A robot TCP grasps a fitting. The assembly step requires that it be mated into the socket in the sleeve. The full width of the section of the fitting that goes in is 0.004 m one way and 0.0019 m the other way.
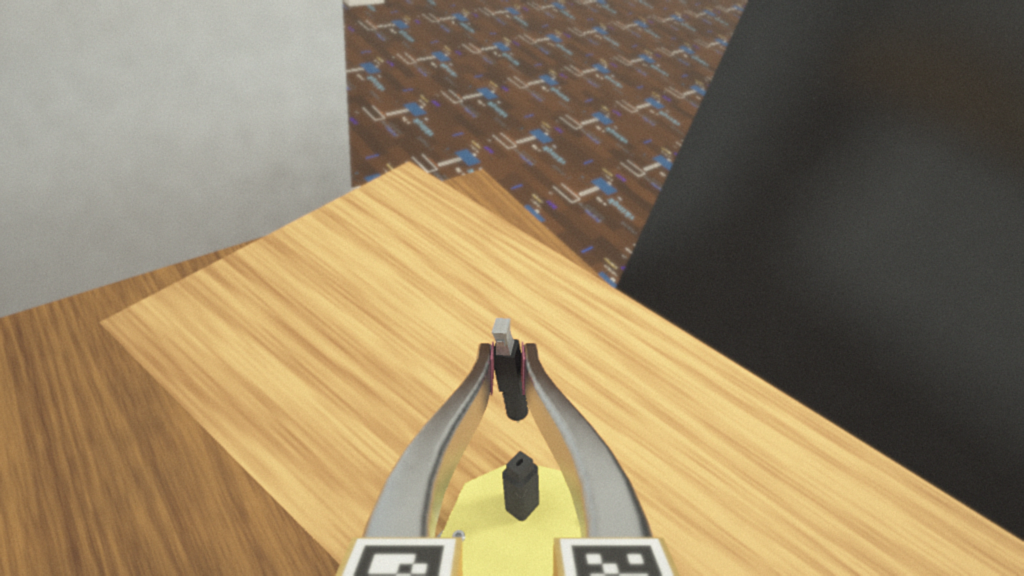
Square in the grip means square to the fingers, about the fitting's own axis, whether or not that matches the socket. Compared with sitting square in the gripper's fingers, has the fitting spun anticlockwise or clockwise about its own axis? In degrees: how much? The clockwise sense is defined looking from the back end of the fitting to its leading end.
Hard to tell from this view: probably between 33 degrees clockwise and 4 degrees clockwise. A closer look or another angle would help.
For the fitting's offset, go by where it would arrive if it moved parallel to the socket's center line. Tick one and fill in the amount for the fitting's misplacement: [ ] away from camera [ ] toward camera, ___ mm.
Away from camera, 2.6 mm
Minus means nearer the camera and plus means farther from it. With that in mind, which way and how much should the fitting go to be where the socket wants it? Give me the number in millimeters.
-2.6 mm
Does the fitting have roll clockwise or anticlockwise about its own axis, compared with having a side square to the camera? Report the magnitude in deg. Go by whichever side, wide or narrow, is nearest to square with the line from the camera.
Unclear from this view: probably between 38 degrees clockwise and 10 degrees clockwise. I'd look again from closer, or from another side.
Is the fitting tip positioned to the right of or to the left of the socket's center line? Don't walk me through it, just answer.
Right
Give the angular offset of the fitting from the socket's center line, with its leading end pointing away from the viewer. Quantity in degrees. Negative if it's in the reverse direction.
4
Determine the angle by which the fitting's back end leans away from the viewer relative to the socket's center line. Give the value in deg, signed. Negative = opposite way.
-4
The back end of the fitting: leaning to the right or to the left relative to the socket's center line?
Left
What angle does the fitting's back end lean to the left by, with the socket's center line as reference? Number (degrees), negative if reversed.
4
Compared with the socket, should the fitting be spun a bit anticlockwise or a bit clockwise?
clockwise
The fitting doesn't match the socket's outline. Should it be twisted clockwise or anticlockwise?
clockwise
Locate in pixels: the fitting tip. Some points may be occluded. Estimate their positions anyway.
(518, 419)
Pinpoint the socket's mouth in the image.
(519, 462)
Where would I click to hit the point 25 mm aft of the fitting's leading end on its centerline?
(510, 376)
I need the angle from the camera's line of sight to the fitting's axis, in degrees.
37
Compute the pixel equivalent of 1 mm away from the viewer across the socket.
2.1
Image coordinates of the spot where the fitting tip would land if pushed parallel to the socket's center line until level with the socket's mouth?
(521, 456)
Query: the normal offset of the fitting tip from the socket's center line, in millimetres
2.7
